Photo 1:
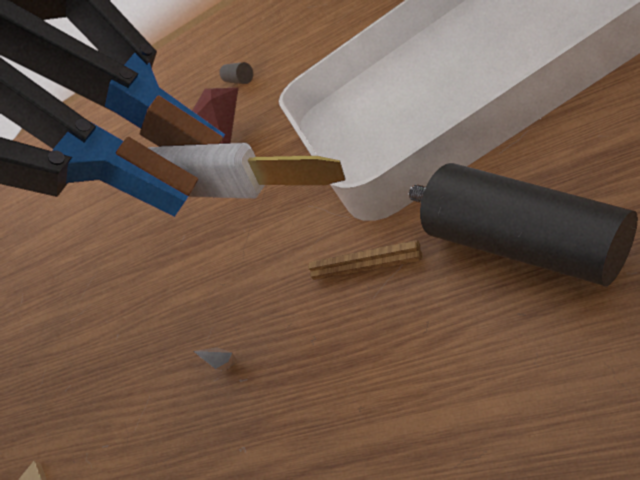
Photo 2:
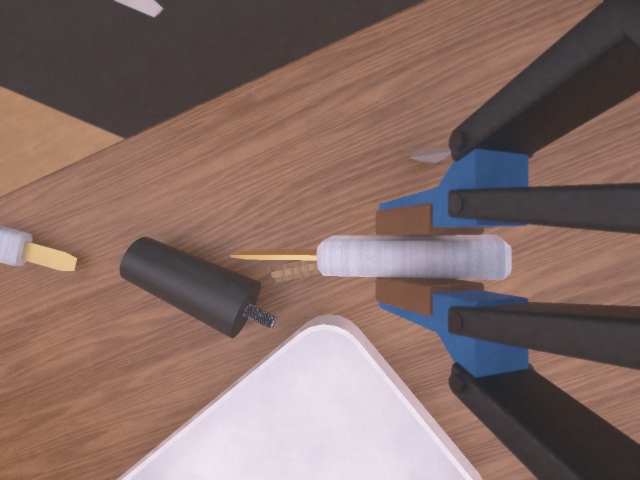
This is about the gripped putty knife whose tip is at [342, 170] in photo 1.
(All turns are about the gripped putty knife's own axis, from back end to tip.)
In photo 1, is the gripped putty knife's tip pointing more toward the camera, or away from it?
toward

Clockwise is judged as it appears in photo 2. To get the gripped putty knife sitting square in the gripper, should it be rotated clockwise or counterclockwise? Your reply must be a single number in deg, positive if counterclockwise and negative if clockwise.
-8

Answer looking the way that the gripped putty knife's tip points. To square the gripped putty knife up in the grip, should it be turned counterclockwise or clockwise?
clockwise
